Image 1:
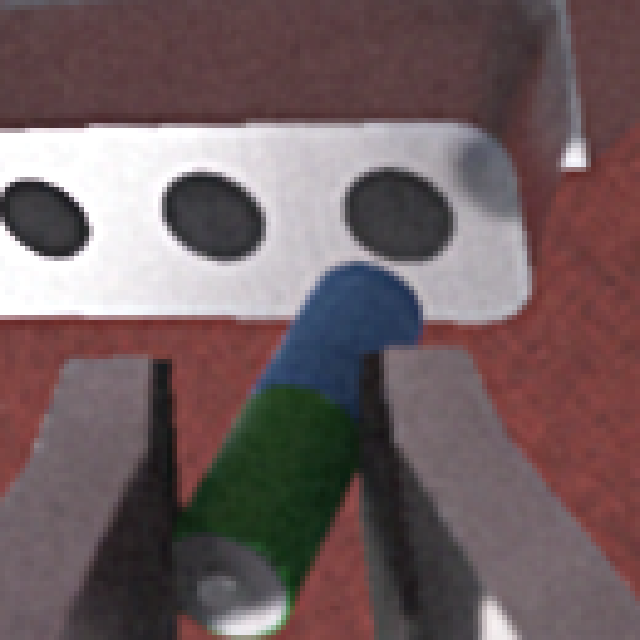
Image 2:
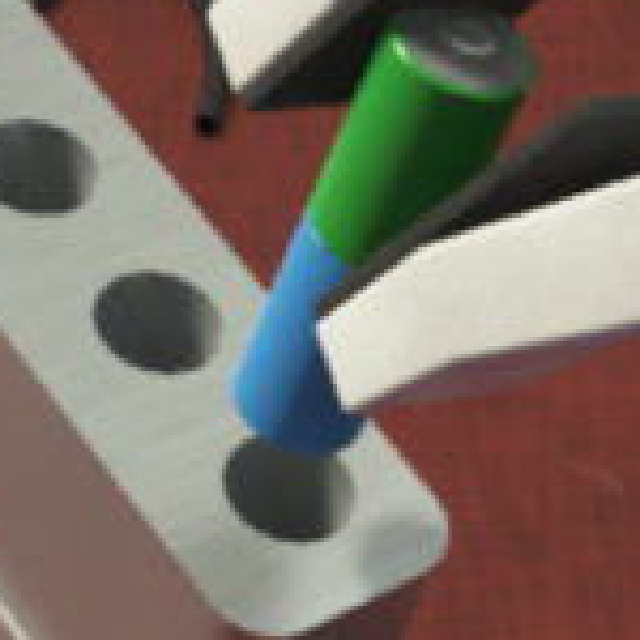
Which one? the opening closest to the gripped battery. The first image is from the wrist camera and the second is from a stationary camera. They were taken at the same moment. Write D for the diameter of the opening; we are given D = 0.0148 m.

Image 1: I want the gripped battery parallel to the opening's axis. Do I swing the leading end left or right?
Left
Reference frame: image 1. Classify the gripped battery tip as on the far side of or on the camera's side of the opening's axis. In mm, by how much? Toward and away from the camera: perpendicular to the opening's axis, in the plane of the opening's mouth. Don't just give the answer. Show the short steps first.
Image 1: leading end at [368, 310], opening at [398, 217]
Image 2: leading end at [297, 405], opening at [289, 487]
Let g be the gap along the axis, d the offset away from image 1's camera, and s the offset to the right in image 1
s ≈ 0.7 mm
In image 1 it looks 11.7 mm out along the axis: 0.62 g + 0.78 d = 11.7
In image 2 it looks 8.0 mm out along the axis: 0.64 g - 0.35 d - 0.69 s = 8.0
Solving: g = 15.0 mm, d = 3.1 mm
So: 3.1 mm to the far side
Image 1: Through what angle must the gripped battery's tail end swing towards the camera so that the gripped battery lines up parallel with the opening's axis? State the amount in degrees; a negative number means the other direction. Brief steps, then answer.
Leading end at [368, 310]
50 mm back along its center line: [222, 586]
If it were straight, that would be at [243, 625]
The difference has a component of 25.9 px towards the camera
At about 6.11 px/mm, that's 25.9 / 6.11 = 4.2 mm
Its tail end leans asin(4.2 / 50) = 5° that way, so its leading end points away from the camera
So: -5
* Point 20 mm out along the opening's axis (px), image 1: [358, 316]
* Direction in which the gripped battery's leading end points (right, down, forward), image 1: [0.32, -0.60, 0.74]
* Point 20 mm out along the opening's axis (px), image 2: [336, 370]
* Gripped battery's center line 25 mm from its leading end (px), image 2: [376, 235]
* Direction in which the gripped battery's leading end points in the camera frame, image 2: [-0.33, 0.67, 0.67]
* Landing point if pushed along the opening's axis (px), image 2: [263, 492]
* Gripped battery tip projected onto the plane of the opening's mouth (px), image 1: [397, 236]
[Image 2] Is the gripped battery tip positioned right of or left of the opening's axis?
Left
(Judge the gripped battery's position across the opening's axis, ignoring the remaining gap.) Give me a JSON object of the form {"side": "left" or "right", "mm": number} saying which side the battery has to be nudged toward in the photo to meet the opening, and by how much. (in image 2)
{"side": "right", "mm": 2.4}
